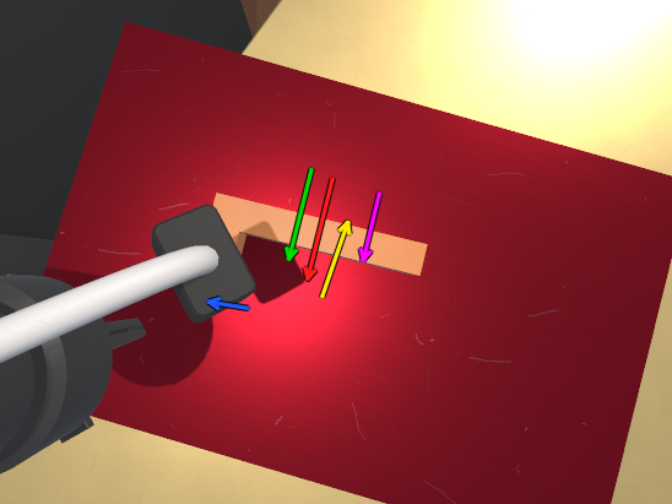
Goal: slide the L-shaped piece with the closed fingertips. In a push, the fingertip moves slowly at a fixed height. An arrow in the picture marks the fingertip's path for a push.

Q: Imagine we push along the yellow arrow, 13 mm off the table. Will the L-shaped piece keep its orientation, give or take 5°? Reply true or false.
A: false
